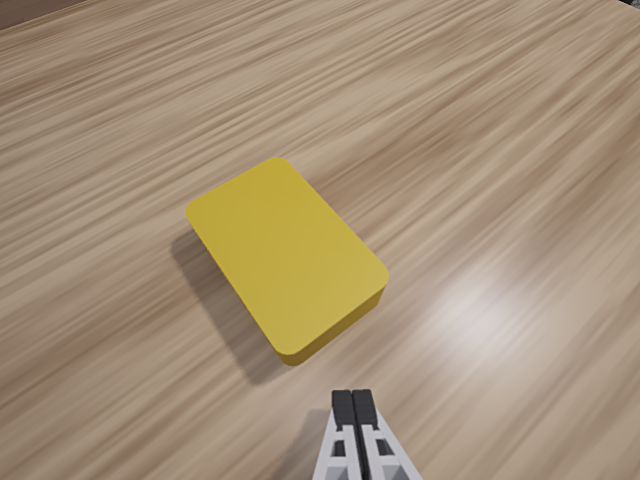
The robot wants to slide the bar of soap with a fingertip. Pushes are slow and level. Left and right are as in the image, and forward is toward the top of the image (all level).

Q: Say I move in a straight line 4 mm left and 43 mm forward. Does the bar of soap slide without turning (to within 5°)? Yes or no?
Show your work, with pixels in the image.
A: The push goes from [351, 404] to [336, 286].
In the image, it goes mostly up.
The center of mass is at [284, 253].
The push's line passes right of the center of mass.
Pushing up, right of the center of mass, turns it counterclockwise.
Answer: No

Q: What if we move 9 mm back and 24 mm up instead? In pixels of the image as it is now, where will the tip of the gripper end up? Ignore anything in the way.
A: [359, 436]
